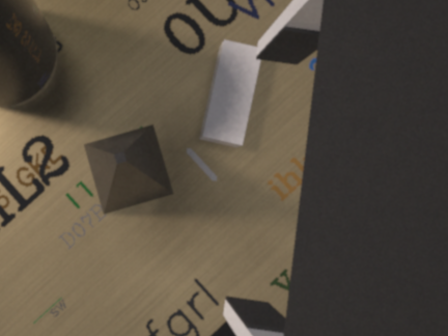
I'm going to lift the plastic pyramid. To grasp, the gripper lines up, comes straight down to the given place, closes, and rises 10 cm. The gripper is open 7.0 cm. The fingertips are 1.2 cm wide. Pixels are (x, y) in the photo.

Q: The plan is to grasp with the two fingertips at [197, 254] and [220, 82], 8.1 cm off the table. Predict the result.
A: The fingers miss it, and close on air.
